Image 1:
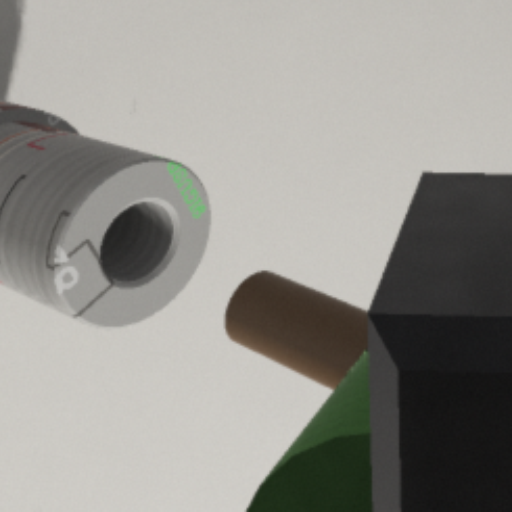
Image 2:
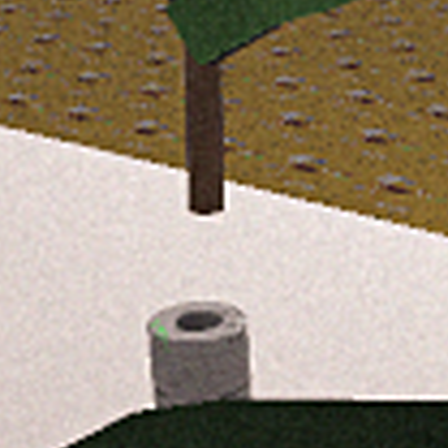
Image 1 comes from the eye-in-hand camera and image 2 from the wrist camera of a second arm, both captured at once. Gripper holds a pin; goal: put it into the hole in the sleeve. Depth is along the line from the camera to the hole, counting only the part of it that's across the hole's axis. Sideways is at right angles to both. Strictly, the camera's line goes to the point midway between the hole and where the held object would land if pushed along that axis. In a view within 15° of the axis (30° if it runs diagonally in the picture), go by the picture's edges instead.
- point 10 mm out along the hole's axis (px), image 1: (192, 260)
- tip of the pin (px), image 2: (206, 208)
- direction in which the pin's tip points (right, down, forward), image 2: [-0.04, 0.91, 0.41]
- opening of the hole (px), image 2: (197, 320)
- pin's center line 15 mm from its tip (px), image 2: (204, 138)

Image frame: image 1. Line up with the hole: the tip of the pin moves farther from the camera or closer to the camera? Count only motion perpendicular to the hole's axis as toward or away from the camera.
farther

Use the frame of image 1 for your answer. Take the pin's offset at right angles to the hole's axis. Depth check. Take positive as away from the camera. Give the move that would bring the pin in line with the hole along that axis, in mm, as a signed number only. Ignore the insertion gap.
+2.9
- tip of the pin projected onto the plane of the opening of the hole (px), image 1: (114, 253)
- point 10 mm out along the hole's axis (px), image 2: (193, 277)
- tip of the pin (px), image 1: (254, 306)
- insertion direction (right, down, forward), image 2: [-0.02, 0.90, 0.44]
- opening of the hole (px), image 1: (141, 242)
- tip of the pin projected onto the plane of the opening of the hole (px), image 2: (213, 321)
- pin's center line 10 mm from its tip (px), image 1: (320, 336)

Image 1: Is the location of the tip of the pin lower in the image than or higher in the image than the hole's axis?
lower

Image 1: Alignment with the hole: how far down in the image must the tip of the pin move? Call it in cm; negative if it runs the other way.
-0.22
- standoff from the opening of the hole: 2.53 cm

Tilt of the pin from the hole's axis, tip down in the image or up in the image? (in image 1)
up

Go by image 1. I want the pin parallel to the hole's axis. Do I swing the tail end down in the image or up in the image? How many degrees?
2° up

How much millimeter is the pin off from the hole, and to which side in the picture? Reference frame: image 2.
3.5 mm to the right

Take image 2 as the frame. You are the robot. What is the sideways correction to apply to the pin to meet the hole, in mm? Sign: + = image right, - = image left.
-3.5 mm

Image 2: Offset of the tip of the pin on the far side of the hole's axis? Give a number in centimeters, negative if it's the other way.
-0.10

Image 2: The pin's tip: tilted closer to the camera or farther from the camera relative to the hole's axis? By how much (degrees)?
1° closer

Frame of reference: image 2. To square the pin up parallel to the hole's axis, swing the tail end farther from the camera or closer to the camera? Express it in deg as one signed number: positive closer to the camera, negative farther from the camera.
1
